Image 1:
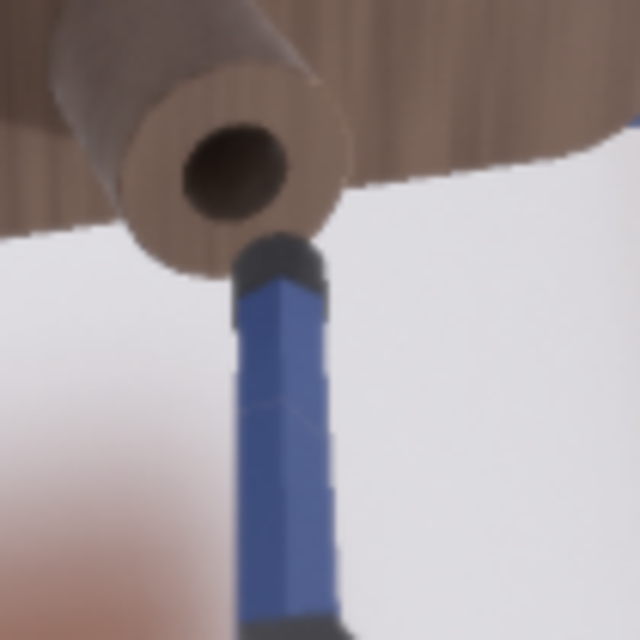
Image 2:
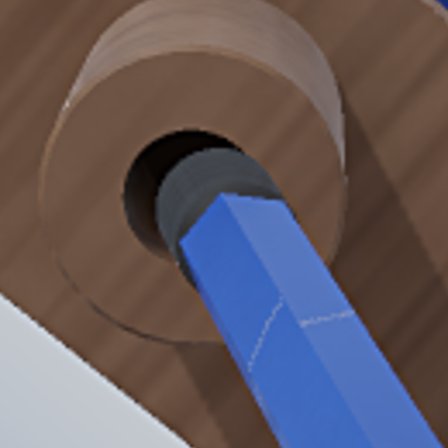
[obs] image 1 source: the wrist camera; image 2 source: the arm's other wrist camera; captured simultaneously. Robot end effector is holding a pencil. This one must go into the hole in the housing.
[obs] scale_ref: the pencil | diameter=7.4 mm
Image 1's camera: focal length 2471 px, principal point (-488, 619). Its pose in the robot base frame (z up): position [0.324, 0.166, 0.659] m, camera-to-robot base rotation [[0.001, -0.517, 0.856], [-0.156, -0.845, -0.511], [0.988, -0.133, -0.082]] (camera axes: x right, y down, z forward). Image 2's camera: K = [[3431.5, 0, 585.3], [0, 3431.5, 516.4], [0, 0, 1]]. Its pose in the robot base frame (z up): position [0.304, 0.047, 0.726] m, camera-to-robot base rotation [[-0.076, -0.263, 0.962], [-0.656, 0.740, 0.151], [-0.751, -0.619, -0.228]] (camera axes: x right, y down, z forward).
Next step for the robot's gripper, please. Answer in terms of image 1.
Swing the pencil's back end 14 degrees to the right and 4 degrees toward the top of the picture, pivoting on its leading end. Shift the pencil 2.8 mm toward the top of the picture. Then push it straight in.
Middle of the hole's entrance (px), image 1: (235, 173)
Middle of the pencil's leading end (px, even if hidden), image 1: (278, 268)
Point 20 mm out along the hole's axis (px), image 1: (299, 267)
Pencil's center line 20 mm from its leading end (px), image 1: (281, 389)
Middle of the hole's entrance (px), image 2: (192, 198)
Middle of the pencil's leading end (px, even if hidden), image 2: (214, 202)
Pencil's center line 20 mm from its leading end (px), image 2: (279, 313)
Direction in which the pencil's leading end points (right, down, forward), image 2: [-0.27, -0.38, 0.88]
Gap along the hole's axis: 13.8 mm
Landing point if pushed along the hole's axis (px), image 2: (220, 164)
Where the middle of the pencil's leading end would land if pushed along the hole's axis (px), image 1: (235, 204)
